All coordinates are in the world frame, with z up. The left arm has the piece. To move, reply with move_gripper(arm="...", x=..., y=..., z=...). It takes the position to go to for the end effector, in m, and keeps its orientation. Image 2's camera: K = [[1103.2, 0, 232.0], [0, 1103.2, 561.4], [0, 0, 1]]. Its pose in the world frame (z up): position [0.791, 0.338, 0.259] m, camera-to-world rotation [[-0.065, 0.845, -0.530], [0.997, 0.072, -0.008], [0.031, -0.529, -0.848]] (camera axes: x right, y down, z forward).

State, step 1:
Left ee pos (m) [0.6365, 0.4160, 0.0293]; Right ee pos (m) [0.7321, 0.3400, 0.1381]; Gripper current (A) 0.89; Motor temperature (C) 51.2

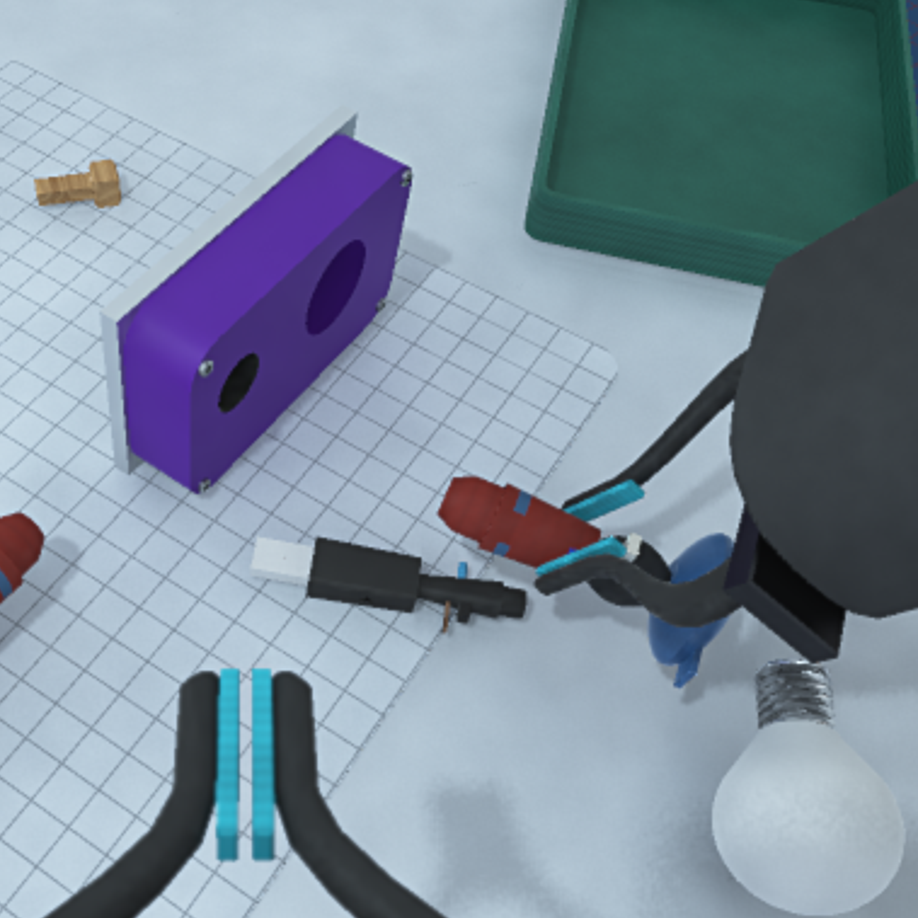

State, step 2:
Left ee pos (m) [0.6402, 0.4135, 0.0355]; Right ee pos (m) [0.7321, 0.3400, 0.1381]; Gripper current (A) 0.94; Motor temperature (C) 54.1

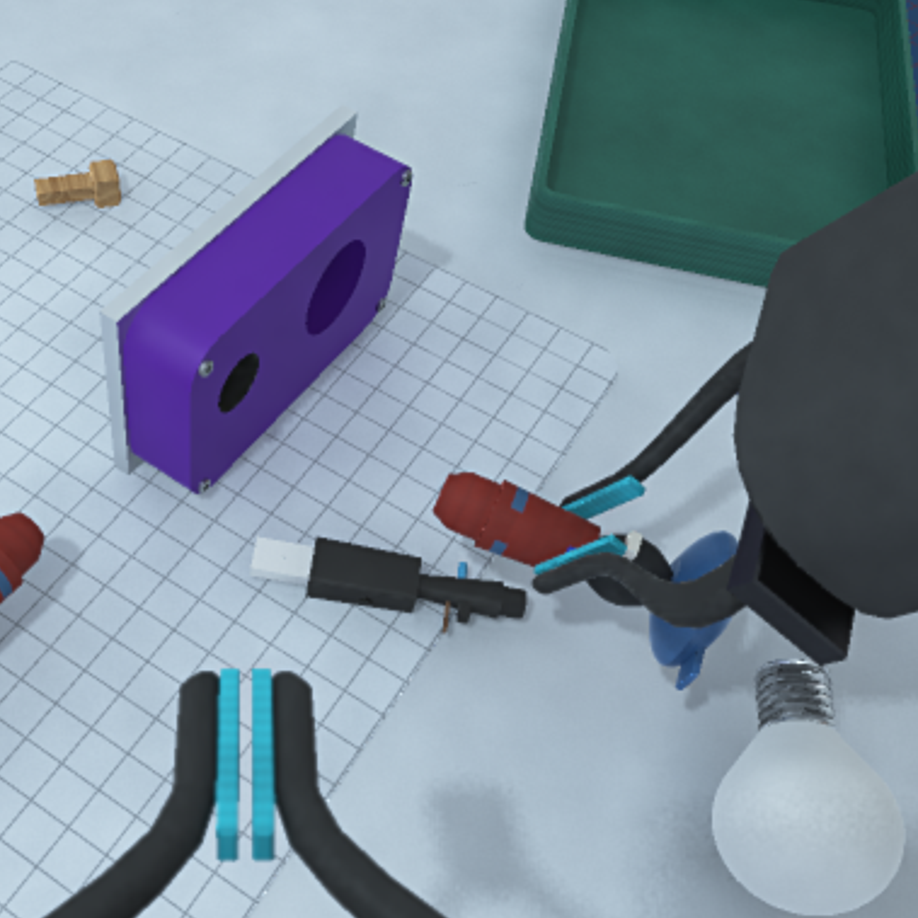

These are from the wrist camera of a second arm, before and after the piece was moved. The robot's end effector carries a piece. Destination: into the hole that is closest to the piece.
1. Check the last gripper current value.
0.94 A

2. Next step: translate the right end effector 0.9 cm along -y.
move_gripper(arm="right", x=0.7321, y=0.3310, z=0.1381)
